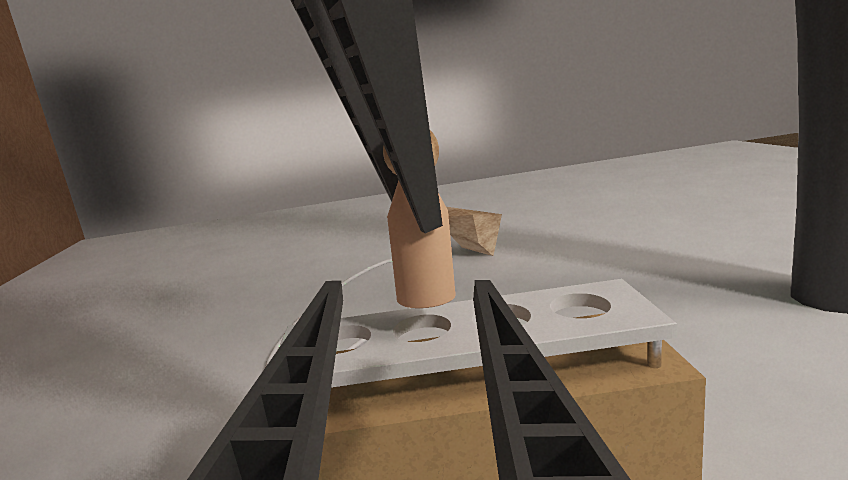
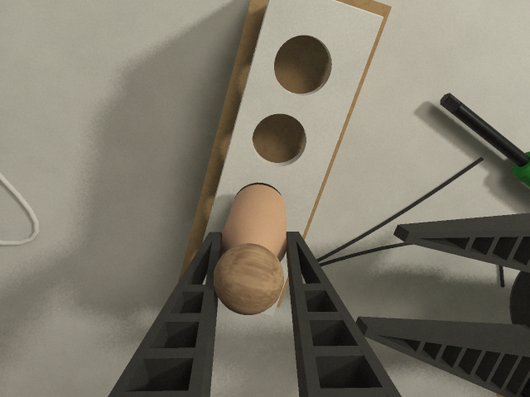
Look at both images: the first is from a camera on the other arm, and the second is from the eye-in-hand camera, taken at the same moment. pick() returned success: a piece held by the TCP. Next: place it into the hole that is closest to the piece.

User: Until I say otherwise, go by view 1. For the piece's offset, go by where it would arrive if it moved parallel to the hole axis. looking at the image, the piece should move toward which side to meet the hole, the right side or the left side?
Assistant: the left side
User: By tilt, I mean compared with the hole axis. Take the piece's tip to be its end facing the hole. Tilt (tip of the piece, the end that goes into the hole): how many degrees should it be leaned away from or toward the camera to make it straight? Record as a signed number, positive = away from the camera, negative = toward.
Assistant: 4°
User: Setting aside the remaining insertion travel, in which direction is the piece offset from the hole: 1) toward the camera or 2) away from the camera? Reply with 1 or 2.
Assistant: 2
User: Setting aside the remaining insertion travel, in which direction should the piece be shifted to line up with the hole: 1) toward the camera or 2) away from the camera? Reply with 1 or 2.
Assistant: 1
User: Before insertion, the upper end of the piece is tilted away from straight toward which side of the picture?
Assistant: Right
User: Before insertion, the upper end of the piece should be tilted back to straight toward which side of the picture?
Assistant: Left
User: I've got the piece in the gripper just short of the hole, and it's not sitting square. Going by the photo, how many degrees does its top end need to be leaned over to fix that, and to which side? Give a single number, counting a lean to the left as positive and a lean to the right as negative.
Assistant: 2°
